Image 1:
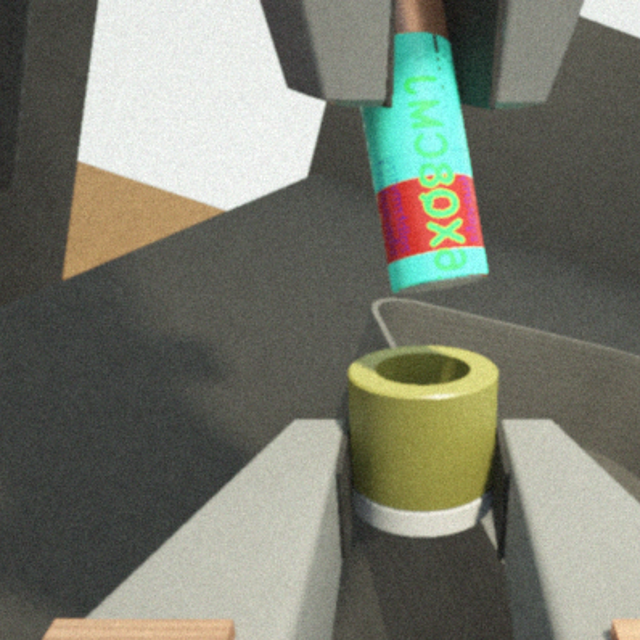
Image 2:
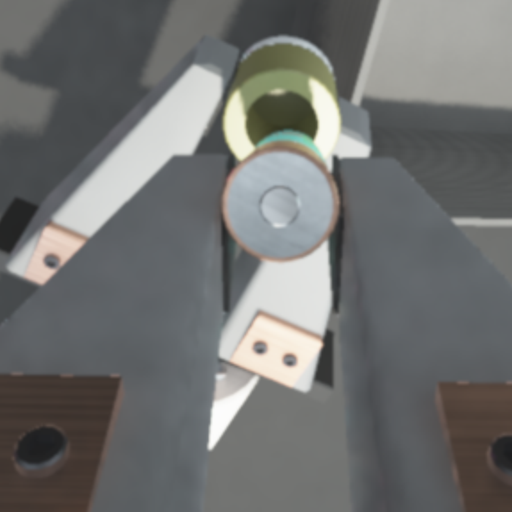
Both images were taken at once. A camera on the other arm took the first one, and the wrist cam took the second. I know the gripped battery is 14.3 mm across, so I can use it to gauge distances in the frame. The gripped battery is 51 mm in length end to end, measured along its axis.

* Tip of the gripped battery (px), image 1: (440, 285)
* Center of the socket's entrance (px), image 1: (422, 368)
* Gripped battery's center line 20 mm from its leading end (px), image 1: (417, 149)
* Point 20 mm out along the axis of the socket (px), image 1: (422, 240)
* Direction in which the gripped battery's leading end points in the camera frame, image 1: [0.17, 0.98, 0.05]
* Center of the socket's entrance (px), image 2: (281, 125)
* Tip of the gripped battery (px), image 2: (287, 169)
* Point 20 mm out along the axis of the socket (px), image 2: (280, 168)
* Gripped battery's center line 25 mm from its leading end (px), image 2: (284, 183)
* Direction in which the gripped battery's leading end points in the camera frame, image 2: [0.02, 0.00, 1.00]
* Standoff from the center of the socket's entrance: 13.8 mm
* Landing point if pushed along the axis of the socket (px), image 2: (288, 139)
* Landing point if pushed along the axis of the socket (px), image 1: (439, 373)
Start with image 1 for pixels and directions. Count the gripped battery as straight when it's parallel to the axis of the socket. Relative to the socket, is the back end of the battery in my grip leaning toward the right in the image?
No
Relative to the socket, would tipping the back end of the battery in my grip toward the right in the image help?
Yes
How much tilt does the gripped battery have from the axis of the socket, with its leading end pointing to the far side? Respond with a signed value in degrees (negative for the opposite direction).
-18
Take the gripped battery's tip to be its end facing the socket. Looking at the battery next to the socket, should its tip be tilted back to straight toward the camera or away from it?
Its tip should be tilted back away from the camera.
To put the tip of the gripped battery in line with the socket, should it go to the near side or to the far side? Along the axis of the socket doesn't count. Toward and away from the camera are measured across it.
Far side
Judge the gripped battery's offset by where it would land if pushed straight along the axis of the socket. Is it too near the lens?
Yes
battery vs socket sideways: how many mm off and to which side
2.6 mm, right
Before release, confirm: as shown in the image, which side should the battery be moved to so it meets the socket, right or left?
Left
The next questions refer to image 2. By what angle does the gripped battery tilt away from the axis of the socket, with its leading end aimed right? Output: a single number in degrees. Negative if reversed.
1
